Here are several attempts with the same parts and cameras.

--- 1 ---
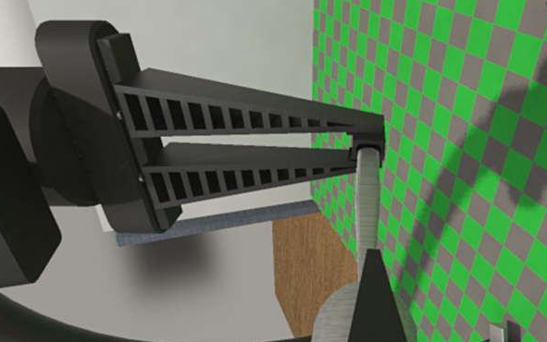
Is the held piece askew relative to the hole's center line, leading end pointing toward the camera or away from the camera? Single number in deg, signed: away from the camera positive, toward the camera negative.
0.0
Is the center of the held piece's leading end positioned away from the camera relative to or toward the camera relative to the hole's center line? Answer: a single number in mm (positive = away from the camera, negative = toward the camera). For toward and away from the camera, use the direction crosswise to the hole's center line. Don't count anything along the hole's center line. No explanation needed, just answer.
0.0
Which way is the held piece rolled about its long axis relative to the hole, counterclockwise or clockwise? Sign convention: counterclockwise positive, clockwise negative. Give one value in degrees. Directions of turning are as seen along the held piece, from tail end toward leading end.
0.0

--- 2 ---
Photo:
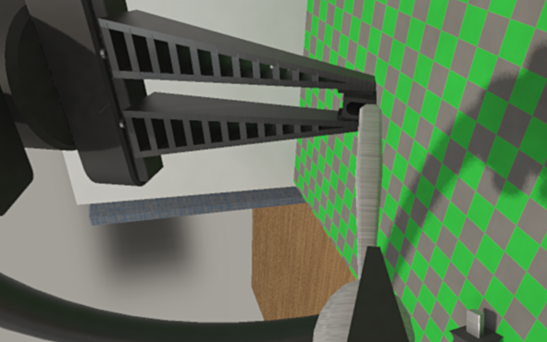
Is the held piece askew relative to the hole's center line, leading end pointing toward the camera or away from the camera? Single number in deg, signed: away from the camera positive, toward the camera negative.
-12.3
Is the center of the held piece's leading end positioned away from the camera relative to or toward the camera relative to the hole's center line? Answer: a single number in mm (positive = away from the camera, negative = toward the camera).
-5.1
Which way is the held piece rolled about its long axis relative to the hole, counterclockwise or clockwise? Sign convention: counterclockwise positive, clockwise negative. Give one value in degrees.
+4.2

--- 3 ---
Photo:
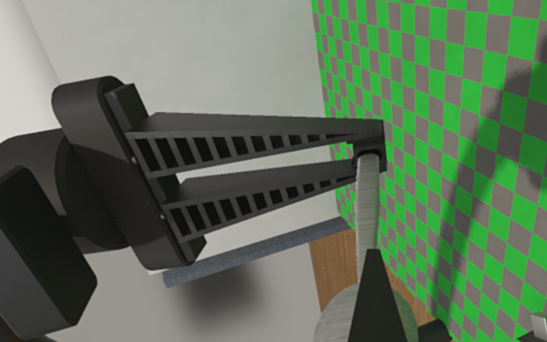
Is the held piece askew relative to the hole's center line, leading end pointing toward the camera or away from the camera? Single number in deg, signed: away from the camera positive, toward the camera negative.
0.0
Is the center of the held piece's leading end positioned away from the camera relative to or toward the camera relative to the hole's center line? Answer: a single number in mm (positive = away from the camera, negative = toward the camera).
0.0
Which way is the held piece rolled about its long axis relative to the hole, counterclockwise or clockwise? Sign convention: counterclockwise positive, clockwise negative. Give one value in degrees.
0.0

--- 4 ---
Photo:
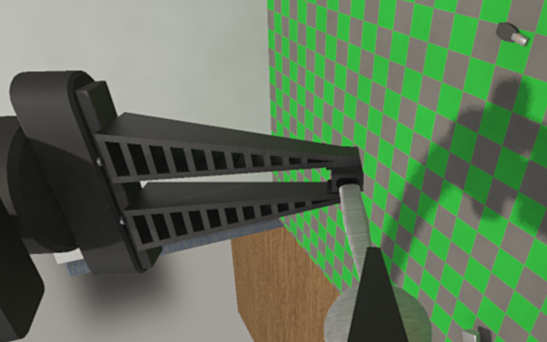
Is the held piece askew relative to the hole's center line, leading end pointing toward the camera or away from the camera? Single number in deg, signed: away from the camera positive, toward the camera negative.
+9.4
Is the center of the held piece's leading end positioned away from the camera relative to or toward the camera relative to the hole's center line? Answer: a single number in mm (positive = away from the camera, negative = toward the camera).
-0.1
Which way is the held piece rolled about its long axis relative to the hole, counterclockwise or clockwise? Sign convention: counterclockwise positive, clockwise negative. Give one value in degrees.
+6.2

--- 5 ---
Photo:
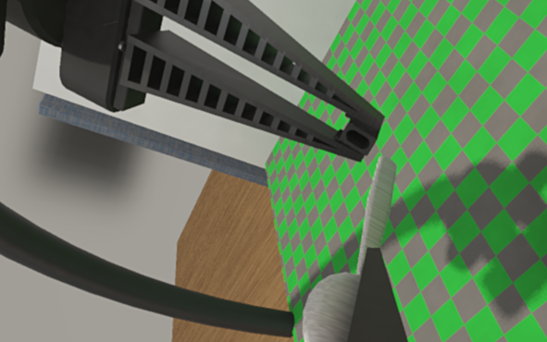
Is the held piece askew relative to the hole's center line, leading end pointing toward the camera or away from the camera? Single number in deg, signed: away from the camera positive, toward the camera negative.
0.0
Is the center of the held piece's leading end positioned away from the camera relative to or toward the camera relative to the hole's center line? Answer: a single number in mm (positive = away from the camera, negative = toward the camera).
+4.9
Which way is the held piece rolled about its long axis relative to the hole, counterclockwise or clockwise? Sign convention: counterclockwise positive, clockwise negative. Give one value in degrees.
+0.3

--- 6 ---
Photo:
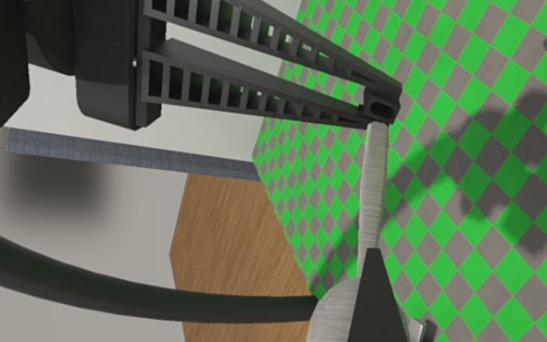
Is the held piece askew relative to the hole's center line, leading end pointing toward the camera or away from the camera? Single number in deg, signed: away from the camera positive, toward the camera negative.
-6.0
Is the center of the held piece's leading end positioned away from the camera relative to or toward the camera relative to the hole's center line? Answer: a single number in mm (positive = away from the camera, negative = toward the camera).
+0.8
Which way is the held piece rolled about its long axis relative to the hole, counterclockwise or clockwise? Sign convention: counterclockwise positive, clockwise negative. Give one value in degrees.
+11.1

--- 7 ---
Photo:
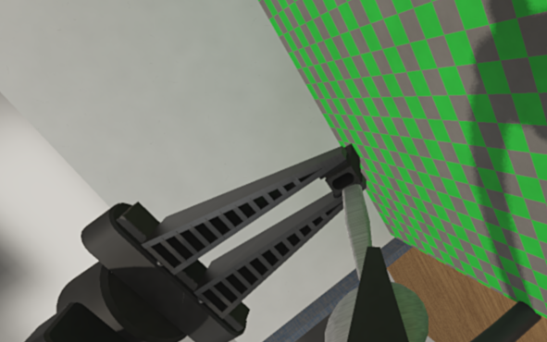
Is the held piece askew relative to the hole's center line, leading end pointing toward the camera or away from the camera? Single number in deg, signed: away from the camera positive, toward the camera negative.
+5.9
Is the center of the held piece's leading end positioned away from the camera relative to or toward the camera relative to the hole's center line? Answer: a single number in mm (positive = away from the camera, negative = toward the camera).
+0.7
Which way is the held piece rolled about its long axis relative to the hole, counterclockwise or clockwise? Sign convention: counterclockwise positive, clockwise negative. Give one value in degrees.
-14.0

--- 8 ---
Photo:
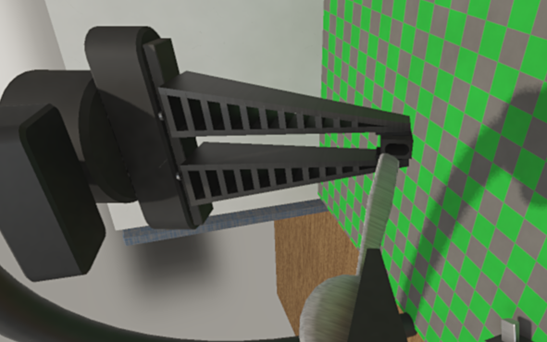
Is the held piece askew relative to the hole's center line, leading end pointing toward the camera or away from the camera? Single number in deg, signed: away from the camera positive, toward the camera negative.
+3.3
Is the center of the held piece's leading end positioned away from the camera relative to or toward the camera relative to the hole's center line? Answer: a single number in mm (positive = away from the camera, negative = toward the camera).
-0.8
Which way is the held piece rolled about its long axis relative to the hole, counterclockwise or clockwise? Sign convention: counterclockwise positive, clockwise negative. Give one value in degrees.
-21.2
